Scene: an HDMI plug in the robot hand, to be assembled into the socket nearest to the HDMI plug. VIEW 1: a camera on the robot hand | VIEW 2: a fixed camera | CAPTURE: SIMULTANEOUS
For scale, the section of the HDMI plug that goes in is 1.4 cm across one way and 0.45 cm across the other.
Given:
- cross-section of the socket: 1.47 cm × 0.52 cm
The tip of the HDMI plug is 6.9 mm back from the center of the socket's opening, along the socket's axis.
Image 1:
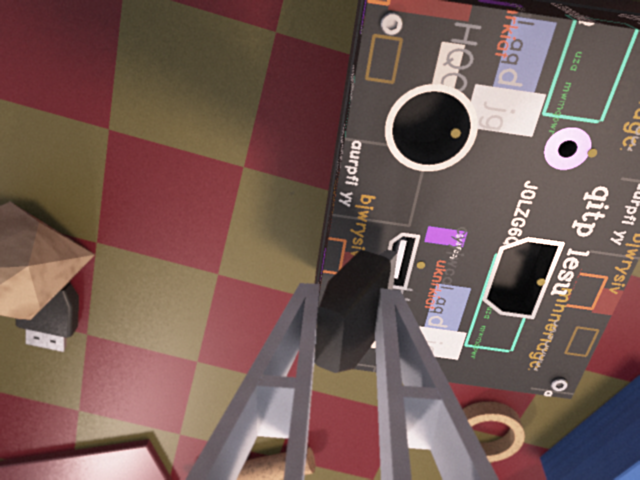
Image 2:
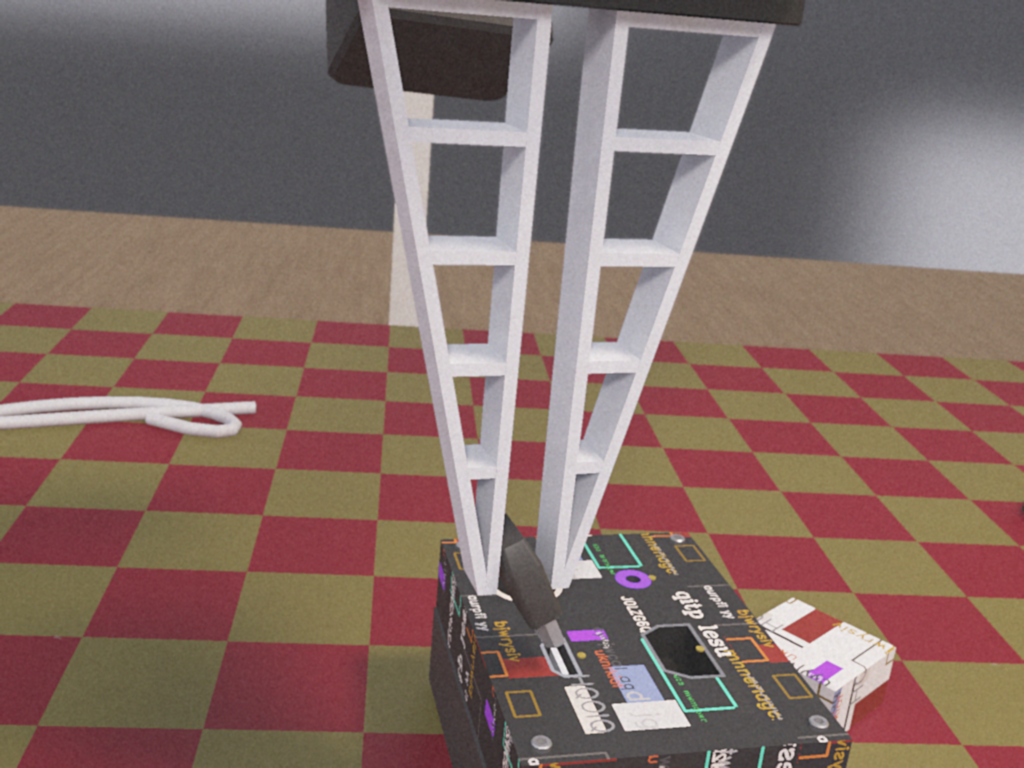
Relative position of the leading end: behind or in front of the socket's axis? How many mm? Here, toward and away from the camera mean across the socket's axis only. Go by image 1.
in front, 1 mm

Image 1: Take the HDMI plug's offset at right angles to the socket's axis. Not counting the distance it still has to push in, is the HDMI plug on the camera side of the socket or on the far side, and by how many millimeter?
On the camera side, 1 mm.

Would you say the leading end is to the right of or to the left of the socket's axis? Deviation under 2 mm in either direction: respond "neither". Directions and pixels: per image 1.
left

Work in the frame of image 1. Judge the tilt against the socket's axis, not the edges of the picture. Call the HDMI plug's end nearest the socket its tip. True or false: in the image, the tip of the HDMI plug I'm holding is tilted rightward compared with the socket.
True

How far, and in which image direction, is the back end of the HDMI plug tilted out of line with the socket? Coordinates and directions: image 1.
24° to the left

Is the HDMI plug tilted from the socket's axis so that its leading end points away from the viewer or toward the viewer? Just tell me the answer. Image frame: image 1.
away

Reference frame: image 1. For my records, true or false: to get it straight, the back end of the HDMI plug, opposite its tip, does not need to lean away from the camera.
False

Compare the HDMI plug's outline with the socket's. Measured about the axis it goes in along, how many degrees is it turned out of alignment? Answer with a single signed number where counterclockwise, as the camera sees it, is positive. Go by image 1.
+5 degrees
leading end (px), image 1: [385, 274]
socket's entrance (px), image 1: [399, 261]
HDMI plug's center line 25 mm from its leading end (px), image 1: [339, 328]
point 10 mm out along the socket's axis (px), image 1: [402, 284]
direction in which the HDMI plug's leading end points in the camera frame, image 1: [0.48, -0.39, 0.79]
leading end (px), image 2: [547, 632]
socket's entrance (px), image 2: [559, 657]
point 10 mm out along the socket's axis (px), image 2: [563, 620]
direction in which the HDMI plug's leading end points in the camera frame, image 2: [0.34, 0.85, 0.40]
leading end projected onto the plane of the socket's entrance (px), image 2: [544, 658]
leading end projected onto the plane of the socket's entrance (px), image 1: [384, 259]

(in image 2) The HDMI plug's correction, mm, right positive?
4 mm

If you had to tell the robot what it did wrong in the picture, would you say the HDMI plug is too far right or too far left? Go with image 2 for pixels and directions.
I'd say it's too far left.

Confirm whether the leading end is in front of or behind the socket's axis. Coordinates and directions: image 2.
in front

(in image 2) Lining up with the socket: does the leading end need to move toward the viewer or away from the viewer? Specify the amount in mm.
away, 1 mm
